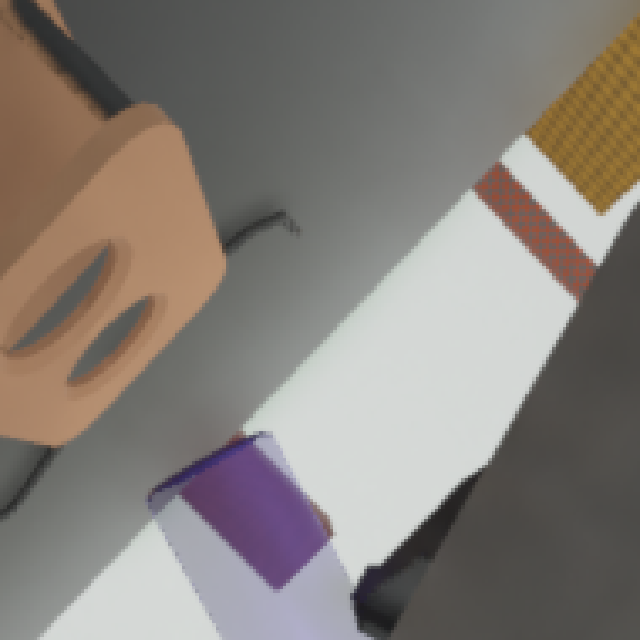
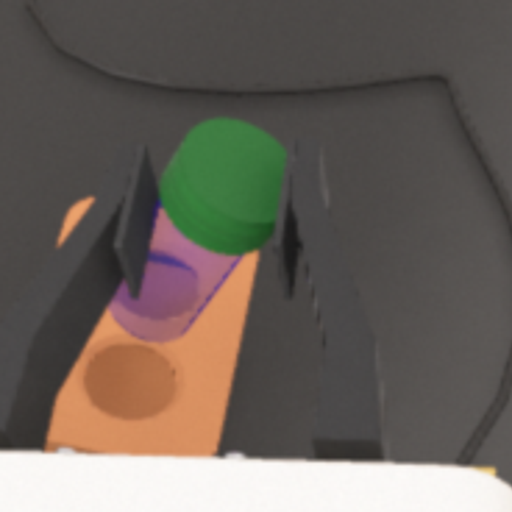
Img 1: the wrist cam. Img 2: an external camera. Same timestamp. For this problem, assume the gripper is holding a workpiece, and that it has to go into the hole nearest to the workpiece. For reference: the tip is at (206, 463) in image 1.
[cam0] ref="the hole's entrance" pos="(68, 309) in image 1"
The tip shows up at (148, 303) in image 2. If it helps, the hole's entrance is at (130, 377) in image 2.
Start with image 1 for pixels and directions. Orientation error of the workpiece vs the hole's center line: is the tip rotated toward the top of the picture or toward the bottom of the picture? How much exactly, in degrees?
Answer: up, 16.8°
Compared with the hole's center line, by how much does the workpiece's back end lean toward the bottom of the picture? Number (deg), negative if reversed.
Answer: 16.8
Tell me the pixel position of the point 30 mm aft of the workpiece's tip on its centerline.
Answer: (290, 616)
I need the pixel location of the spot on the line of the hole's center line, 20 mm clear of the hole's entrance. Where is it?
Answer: (154, 395)
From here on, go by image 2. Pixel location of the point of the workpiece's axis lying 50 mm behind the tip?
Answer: (226, 191)
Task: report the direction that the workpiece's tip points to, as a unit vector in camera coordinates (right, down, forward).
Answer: [-0.33, 0.53, 0.78]
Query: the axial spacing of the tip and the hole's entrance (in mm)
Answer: 34.1 mm
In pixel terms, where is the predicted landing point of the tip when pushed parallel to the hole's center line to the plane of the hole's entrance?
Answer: (137, 379)
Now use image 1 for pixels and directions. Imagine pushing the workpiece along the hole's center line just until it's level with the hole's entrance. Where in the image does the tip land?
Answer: (59, 317)
